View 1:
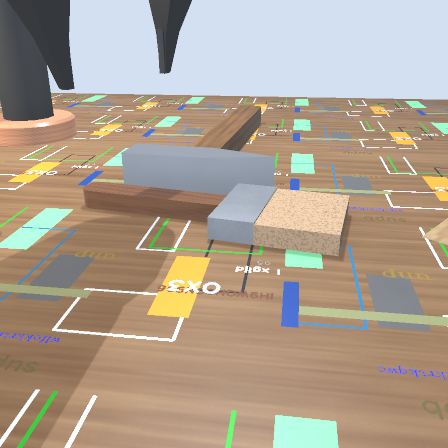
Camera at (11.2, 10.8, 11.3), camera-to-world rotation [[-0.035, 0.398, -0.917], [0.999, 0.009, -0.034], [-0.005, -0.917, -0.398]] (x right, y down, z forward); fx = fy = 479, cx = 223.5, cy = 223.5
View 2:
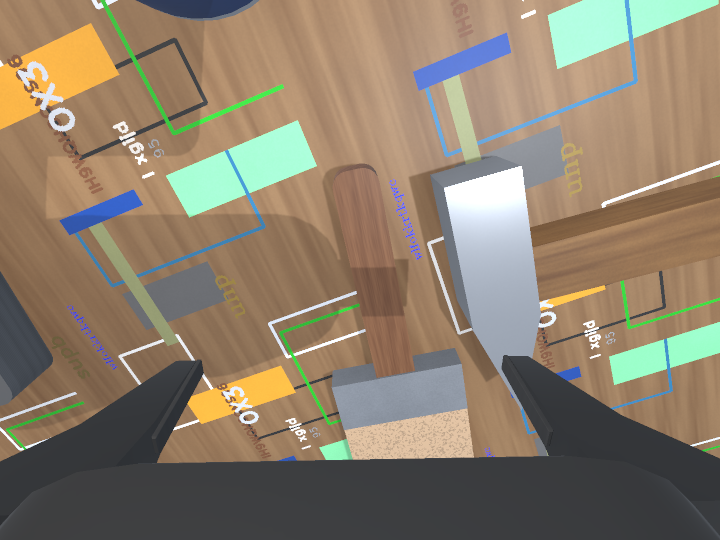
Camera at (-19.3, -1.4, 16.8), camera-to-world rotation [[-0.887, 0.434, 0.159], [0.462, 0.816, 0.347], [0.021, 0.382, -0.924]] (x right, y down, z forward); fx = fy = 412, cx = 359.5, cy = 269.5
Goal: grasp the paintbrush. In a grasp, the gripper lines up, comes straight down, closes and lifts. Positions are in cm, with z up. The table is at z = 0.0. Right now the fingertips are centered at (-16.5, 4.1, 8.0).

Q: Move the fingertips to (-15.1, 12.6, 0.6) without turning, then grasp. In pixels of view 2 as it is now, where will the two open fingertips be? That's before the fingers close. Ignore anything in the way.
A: (331, 412) and (483, 410)

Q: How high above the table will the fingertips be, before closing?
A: 0.6 cm

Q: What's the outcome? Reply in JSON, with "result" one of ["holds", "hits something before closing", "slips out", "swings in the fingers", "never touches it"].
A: {"result": "holds"}
